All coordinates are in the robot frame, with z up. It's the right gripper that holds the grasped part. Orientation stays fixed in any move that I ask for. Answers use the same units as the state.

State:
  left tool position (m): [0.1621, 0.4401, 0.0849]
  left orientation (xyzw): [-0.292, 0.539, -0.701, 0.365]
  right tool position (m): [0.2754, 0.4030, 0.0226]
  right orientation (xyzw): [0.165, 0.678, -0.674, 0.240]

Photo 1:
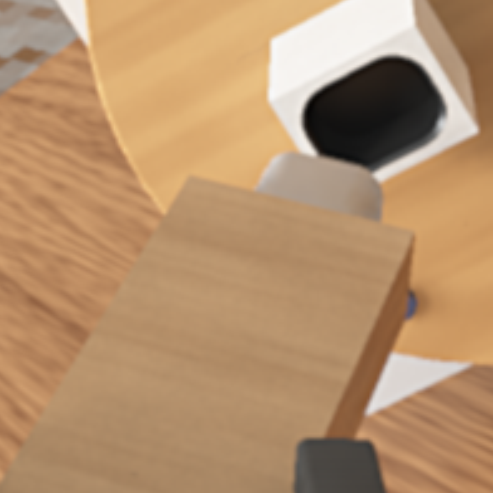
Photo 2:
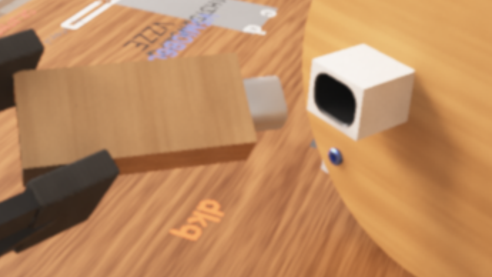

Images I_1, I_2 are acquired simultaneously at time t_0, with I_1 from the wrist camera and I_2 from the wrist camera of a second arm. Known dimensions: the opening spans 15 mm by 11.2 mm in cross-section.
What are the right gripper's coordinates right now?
[0.2754, 0.4030, 0.0226]
